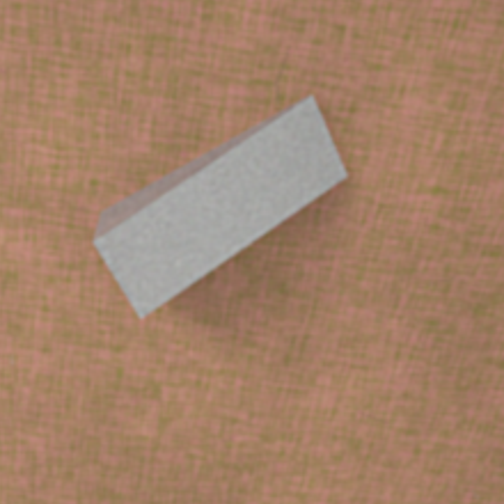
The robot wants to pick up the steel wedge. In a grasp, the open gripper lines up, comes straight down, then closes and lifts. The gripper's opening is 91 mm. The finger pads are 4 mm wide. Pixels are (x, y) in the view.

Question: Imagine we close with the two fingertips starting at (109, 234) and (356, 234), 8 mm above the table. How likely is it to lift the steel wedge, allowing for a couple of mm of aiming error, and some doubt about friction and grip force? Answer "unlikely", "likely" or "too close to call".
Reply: unlikely
